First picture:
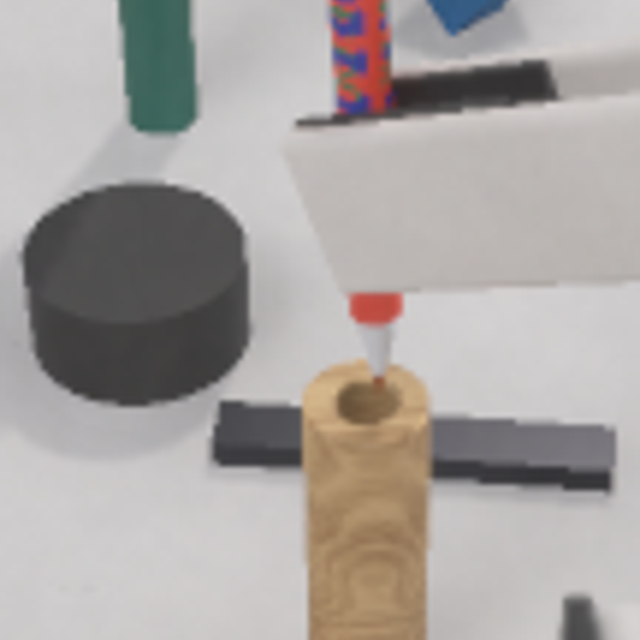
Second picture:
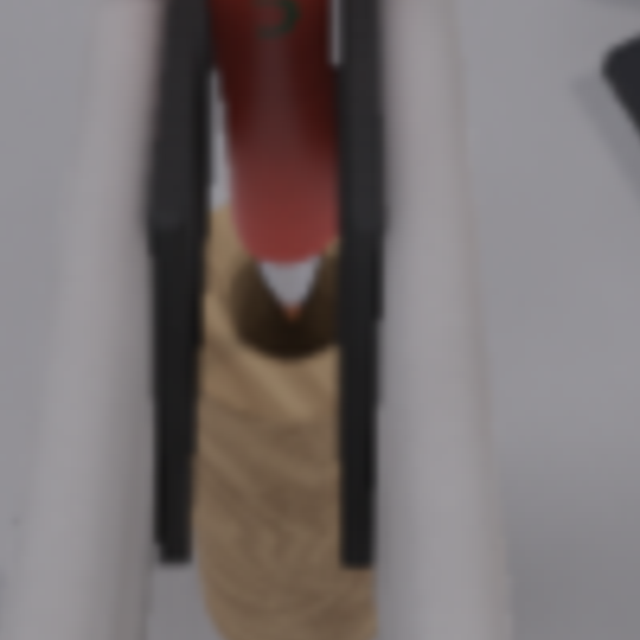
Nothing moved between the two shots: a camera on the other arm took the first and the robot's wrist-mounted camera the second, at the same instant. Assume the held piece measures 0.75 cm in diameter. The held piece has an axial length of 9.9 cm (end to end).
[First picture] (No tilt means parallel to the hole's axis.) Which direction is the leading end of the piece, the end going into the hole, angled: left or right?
right
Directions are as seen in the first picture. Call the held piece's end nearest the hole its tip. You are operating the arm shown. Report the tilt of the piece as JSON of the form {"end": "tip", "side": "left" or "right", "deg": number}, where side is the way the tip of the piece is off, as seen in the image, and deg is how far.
{"end": "tip", "side": "right", "deg": 2}
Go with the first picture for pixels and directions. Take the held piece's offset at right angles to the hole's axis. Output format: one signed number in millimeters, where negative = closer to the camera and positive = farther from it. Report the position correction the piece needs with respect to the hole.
1
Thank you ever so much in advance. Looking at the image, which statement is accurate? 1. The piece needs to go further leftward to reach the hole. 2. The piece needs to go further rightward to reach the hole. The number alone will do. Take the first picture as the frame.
1
